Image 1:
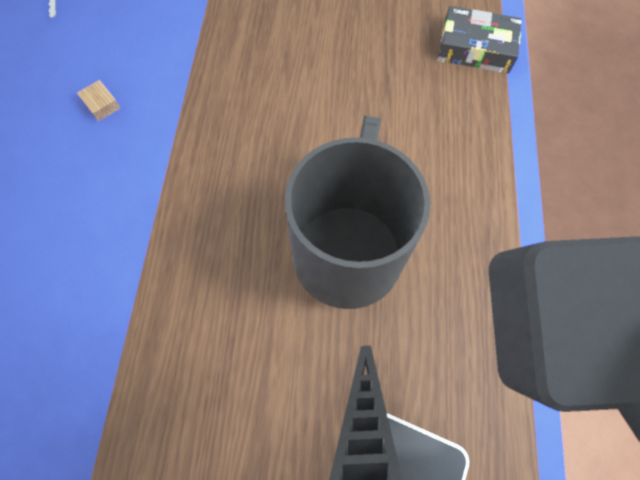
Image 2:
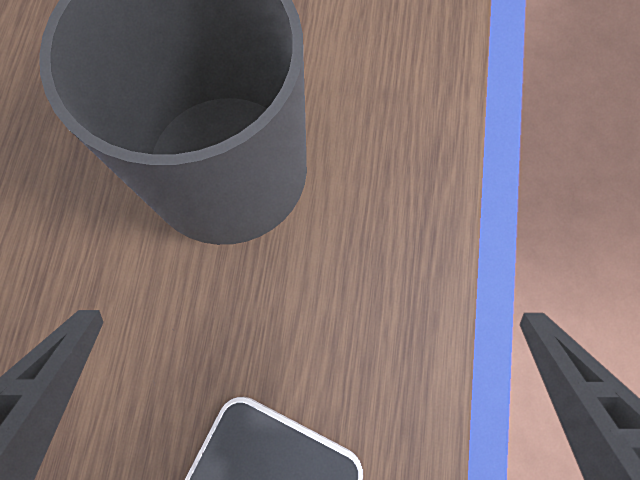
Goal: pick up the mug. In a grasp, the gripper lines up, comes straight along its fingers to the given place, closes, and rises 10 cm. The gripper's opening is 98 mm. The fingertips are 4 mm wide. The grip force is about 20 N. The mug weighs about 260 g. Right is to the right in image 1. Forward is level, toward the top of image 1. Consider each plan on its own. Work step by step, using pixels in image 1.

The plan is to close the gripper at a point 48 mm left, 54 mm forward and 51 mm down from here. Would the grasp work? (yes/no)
Open fingertips: (280, 272) and (437, 266)
Their height above the table: 68 mm
Way in: clear.
The fingers overlap it by 12 mm from their tips.
They meet a corner or a slope.
That's too steep for friction to hold.
Answer: no

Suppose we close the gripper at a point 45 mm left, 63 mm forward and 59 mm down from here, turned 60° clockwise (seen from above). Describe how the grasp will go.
Open fingertips: (321, 202) and (408, 323)
Their height above the table: 60 mm
Way in: a finger hits the mug at (287, 204).
Answer: A finger hits the mug on the way in.
